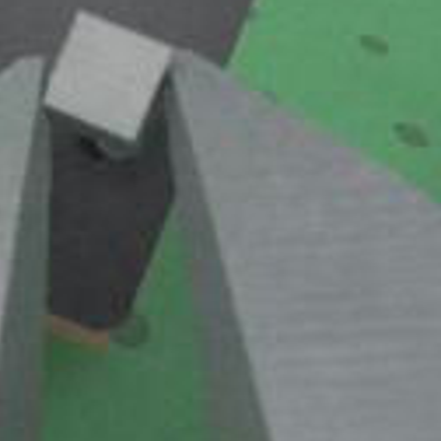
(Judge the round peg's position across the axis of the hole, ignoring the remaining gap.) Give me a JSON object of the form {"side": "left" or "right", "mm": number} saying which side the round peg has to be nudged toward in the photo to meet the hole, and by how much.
{"side": "left", "mm": 3}
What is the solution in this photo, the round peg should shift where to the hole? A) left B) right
A
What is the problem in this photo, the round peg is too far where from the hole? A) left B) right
B
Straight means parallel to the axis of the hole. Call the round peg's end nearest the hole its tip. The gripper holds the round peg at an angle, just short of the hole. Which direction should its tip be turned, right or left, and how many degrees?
Left, 2 degrees
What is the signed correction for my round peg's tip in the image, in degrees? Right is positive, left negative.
-2°
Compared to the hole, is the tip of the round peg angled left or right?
Right.
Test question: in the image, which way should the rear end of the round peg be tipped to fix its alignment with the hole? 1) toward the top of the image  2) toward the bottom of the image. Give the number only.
2
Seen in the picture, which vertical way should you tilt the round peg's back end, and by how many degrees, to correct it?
Down, 9°
